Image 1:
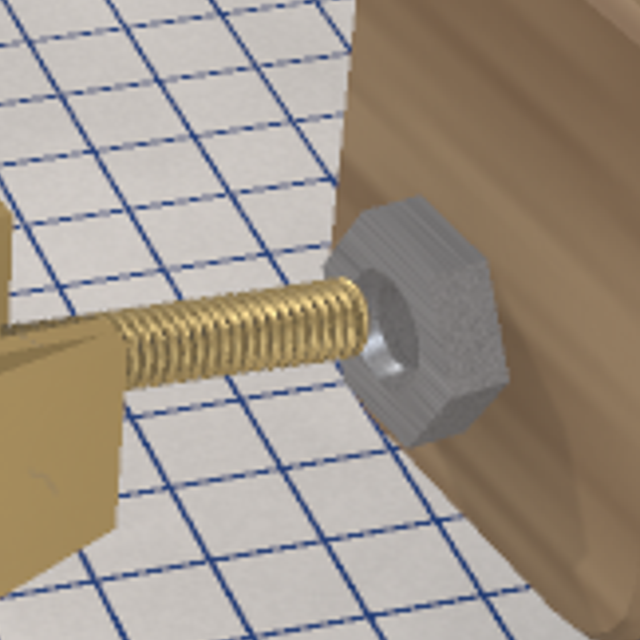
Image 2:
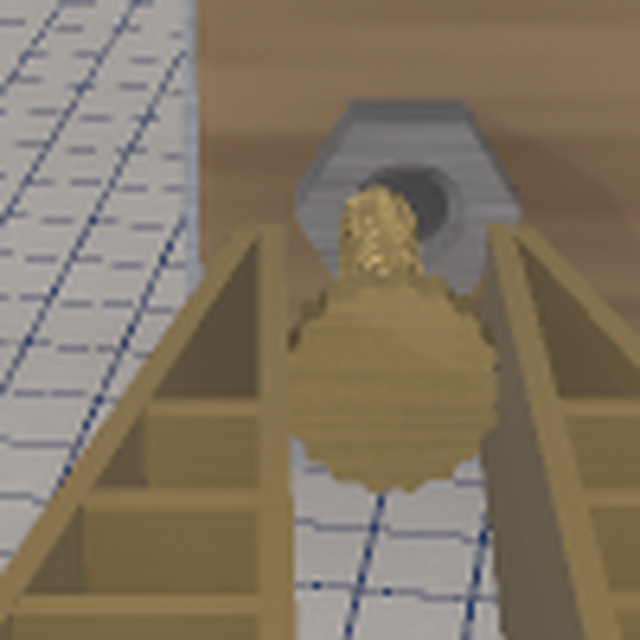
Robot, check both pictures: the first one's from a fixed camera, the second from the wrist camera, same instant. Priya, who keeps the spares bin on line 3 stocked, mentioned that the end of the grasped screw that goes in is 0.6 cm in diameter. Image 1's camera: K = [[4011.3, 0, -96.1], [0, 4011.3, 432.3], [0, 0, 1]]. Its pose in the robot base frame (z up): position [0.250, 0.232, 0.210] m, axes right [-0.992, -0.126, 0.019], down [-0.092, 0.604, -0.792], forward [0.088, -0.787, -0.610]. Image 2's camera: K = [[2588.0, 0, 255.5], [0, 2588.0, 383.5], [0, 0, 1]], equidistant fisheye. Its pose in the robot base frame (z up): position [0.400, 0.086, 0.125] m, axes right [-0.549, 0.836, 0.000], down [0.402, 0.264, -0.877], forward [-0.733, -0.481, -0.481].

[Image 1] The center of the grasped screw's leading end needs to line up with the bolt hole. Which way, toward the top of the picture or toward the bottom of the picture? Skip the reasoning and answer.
Down
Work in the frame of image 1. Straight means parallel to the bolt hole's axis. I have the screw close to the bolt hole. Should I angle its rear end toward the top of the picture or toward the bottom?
Bottom
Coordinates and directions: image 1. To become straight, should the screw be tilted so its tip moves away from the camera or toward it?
It should be tilted so its tip moves toward the camera.
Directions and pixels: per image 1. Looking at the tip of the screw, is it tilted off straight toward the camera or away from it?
Away
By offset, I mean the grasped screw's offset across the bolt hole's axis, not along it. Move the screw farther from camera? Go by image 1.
No
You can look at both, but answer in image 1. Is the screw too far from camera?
Yes
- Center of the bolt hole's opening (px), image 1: [385, 330]
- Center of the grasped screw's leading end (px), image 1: [349, 317]
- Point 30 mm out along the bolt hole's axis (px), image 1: [14, 437]
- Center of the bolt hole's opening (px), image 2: [408, 216]
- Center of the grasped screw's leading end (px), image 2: [377, 224]
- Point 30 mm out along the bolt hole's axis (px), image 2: [431, 405]
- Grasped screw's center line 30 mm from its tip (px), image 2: [388, 360]
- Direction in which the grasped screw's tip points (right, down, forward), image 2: [0.02, -0.36, 0.93]
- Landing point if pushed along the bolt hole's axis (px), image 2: [376, 216]
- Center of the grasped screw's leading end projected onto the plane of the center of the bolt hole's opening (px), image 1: [366, 312]
